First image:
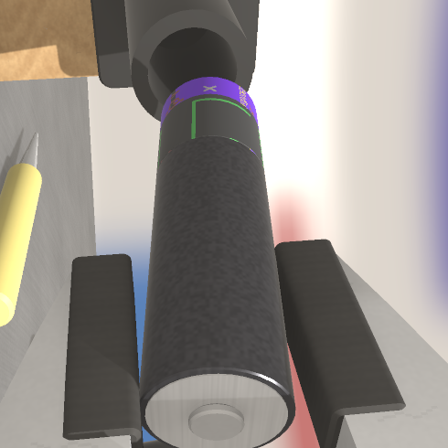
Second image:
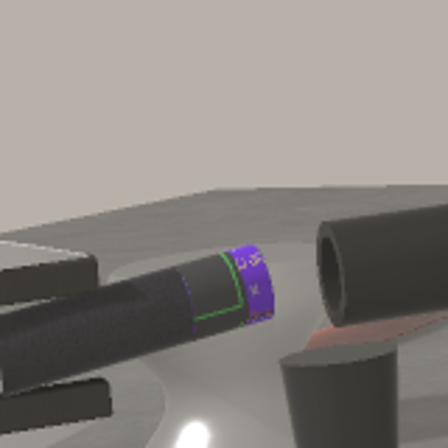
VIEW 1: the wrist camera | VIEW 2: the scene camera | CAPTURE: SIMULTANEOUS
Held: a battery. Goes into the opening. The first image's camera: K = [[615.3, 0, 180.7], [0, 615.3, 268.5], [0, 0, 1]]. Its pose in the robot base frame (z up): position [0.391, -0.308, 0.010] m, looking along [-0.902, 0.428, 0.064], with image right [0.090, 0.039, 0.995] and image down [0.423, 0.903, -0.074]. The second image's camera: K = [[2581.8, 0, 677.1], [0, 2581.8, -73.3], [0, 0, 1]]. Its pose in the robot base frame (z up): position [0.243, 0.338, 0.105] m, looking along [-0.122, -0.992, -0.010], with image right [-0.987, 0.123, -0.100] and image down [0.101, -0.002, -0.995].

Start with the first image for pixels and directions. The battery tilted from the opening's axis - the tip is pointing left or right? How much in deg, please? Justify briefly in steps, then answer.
Tip at (208, 120)
50 mm back along its center line: (213, 319)
If it were straight, that would be at (259, 298)
The difference has a component of 50.2 px left
At about 7.64 px/mm, that's 50.2 / 7.64 = 6.6 mm
Its rear end leans asin(6.6 / 50) = 8° that way, so its tip points right
Final answer: Right, 8°

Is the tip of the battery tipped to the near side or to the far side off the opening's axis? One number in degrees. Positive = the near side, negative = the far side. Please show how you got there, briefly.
Tip at (208, 120)
50 mm back along its center line: (213, 319)
If it were straight, that would be at (259, 298)
The difference has a component of 10.6 px to the far side
At about 5.41 px/mm, that's 10.6 / 5.41 = 2.0 mm
Its rear end leans asin(2.0 / 50) = 2° that way, so its tip points to the near side
Final answer: +2

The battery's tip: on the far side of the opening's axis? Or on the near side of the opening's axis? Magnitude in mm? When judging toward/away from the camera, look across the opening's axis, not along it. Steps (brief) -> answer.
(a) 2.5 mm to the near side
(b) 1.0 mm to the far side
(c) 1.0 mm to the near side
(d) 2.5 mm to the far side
The first image: tip at (208, 120), opening at (192, 73)
The second image: tip at (261, 281), opening at (330, 274)
Let g be the gap along the axis, d the offset away from the first image's camera, and s the offset to the right in the first image
s ≈ 0.5 mm
In the first image it looks 9.2 mm out along the axis: 0.4 g + 0.92 d = 9.2
In the second image it looks 16.2 mm out along the axis: 0.97 g - 0.23 d + 0.03 s = 16.2
Solving: g = 17.3 mm, d = 2.5 mm
Final answer: d
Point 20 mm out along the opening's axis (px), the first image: (204, 116)
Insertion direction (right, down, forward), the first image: [-0.10, -0.64, 0.76]
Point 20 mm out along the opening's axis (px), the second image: (248, 286)
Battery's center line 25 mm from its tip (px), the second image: (160, 310)
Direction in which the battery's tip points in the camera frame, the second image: [0.87, -0.21, 0.44]
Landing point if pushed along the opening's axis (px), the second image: (332, 270)
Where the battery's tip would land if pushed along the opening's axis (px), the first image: (198, 83)

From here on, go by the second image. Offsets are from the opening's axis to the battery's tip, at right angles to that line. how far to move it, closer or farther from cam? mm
farther, 2.4 mm

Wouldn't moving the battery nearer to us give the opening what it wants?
No
